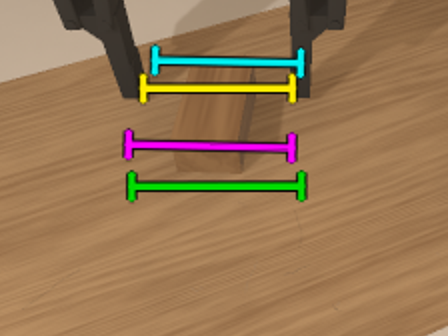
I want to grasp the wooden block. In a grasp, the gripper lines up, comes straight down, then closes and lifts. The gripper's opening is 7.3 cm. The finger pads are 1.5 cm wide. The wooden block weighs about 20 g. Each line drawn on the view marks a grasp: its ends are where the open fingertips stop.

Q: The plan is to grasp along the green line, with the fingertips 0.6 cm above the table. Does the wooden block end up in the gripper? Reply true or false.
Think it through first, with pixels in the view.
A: Open fingertips: (131, 186) and (301, 186)
Way in: clear.
Between the pads: nothing. They close 0.5 cm to the side of it.
Answer: false
